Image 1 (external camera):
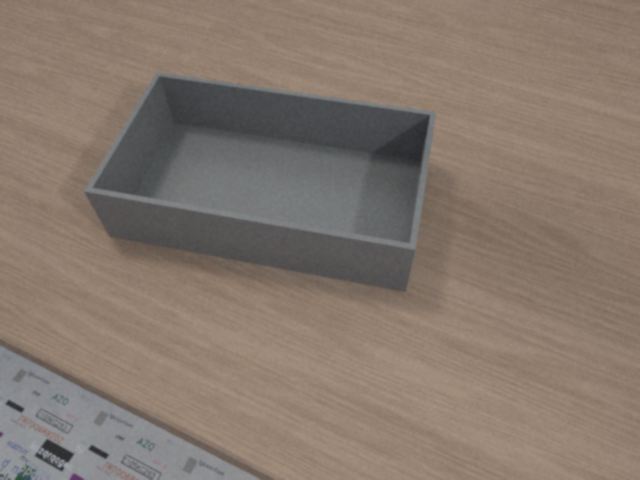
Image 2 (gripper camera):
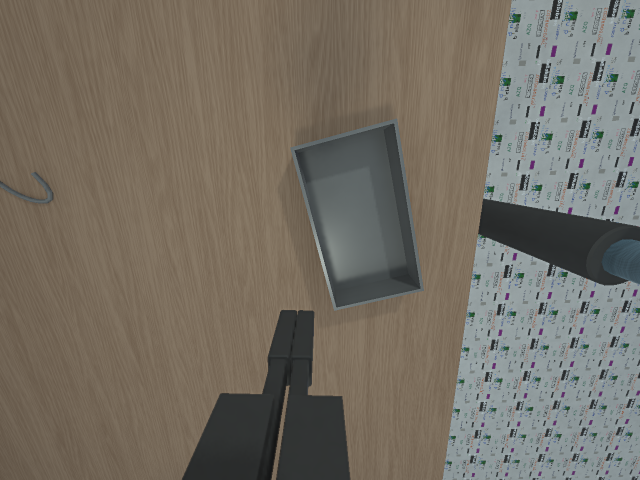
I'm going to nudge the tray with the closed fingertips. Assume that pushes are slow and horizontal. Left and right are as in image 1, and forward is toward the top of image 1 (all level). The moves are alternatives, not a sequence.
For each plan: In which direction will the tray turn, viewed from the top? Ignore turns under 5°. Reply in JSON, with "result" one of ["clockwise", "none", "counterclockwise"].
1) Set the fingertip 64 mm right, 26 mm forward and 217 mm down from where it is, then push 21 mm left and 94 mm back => {"result": "clockwise"}
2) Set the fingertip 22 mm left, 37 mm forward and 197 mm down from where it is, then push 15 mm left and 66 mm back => {"result": "counterclockwise"}
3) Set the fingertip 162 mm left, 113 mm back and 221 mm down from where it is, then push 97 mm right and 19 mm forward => {"result": "clockwise"}
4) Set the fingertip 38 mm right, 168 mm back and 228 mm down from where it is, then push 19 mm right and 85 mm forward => {"result": "counterclockwise"}
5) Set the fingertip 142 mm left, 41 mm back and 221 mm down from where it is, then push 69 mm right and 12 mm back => {"result": "none"}
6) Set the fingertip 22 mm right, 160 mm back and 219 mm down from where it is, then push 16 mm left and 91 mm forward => {"result": "counterclockwise"}
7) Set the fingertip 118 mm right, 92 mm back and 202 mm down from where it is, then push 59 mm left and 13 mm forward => {"result": "none"}
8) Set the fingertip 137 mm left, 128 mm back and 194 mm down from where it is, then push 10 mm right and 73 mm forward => {"result": "clockwise"}
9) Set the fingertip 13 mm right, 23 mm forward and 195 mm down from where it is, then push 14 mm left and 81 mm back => {"result": "clockwise"}
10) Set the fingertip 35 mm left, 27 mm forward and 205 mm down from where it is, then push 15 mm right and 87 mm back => {"result": "none"}
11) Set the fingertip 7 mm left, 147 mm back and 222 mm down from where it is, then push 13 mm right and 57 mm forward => {"result": "counterclockwise"}
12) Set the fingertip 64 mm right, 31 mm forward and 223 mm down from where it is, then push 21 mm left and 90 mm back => {"result": "clockwise"}
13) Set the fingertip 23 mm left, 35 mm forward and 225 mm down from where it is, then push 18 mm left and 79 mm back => {"result": "counterclockwise"}
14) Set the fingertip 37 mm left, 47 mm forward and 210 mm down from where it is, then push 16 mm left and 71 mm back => {"result": "counterclockwise"}
